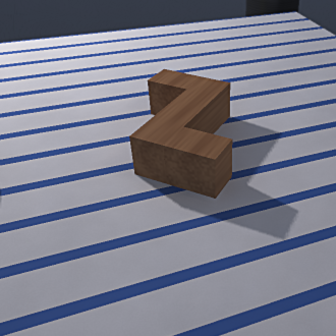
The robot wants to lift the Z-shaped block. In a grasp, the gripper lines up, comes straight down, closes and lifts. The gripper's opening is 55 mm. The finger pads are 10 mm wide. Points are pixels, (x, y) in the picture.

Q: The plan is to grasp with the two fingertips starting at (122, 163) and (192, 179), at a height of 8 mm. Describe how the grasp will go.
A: A finger hits the Z-shaped block on the way in.
